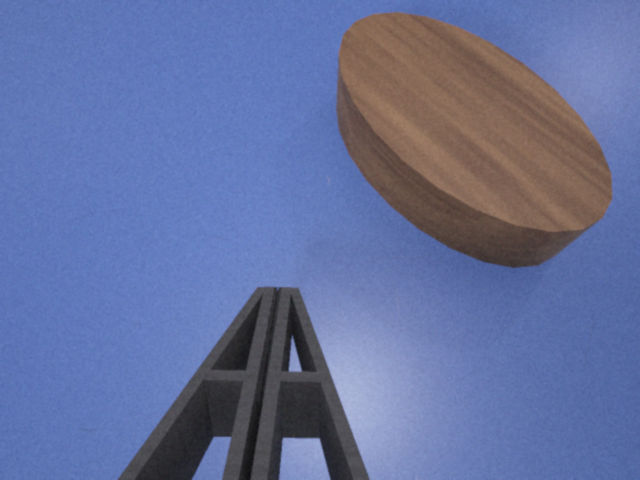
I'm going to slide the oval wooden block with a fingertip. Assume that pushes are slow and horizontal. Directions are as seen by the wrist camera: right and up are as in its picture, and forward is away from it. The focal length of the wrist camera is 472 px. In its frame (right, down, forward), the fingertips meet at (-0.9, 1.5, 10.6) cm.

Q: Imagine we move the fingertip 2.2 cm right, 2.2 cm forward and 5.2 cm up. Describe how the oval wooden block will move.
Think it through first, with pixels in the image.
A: The push goes from (279, 307) to (368, 103).
In the image, it goes mostly up.
The center of mass is at (454, 137).
The push's line passes left of the center of mass.
Pushing up, left of the center of mass, turns it clockwise.
Answer: It slides, and turns clockwise by about 25° (seen from above).
